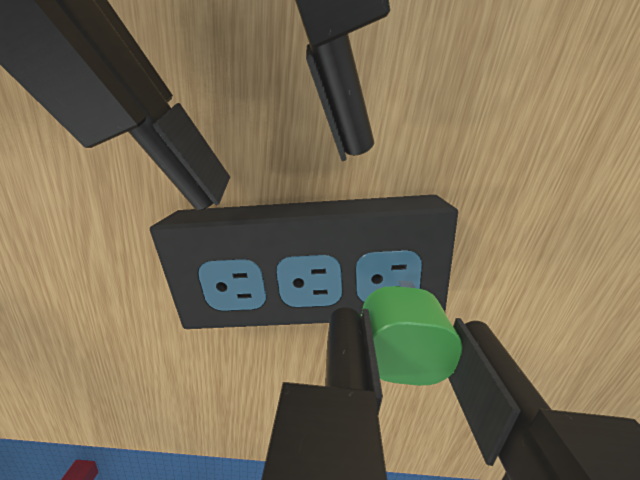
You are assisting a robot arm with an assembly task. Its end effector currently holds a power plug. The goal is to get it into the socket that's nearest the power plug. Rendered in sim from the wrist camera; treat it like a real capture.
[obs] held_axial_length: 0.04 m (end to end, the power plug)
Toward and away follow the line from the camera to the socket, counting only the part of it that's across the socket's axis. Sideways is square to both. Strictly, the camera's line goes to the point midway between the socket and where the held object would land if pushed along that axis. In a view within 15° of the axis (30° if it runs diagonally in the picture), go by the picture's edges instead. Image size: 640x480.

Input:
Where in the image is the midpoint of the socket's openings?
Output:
(388, 278)
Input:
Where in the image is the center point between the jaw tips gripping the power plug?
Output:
(405, 336)
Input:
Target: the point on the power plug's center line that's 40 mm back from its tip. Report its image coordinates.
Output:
(413, 355)
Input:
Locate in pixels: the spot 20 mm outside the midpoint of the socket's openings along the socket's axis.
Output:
(397, 302)
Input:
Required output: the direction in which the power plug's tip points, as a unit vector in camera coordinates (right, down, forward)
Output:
[0.05, -0.36, 0.93]
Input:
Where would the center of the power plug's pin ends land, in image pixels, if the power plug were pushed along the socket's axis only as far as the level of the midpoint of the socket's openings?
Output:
(388, 281)
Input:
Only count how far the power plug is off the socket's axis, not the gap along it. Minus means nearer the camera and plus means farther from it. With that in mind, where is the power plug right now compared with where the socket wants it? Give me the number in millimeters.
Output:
+1.5 mm
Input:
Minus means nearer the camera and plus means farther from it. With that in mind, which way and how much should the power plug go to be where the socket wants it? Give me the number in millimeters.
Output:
-1.5 mm
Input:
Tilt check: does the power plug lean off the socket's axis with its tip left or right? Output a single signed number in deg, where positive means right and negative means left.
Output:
1
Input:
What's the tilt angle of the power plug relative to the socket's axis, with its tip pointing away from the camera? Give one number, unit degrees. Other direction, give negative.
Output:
2
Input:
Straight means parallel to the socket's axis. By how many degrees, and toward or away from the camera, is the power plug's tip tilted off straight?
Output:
2 degrees, away from the camera.
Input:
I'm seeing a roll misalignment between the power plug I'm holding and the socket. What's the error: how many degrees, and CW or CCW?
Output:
9° CW
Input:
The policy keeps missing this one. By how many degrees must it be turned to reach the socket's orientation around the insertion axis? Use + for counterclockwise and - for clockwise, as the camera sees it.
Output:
9°
